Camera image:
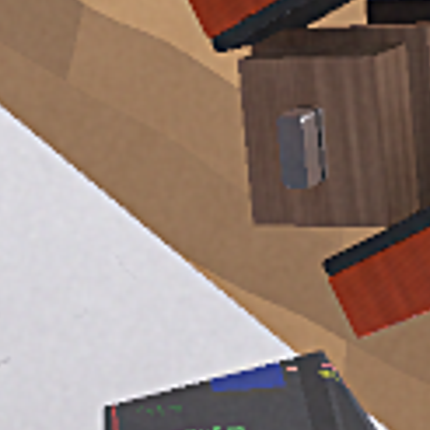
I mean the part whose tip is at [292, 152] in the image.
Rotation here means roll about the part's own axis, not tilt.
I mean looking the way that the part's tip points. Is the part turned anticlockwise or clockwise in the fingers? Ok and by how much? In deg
anticlockwise, 25.6°
